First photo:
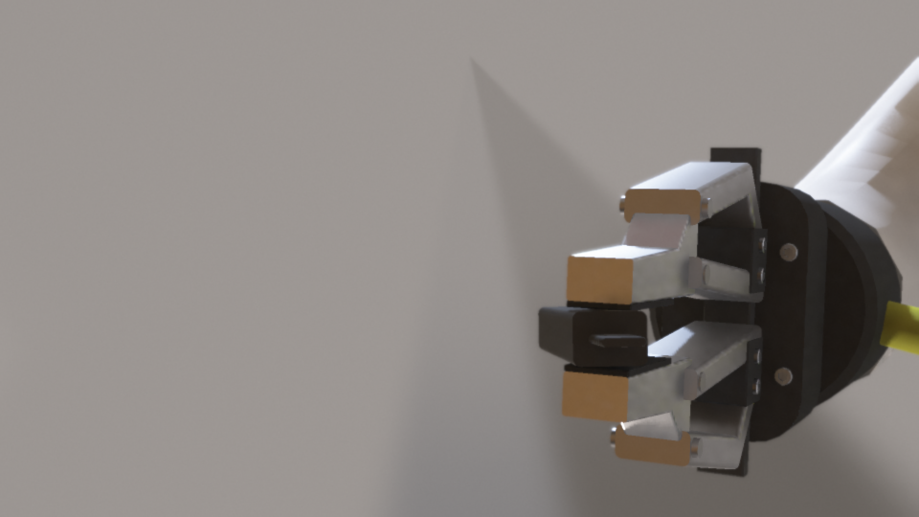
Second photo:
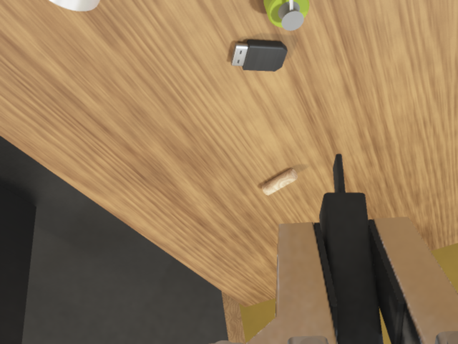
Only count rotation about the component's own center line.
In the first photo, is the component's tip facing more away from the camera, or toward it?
toward
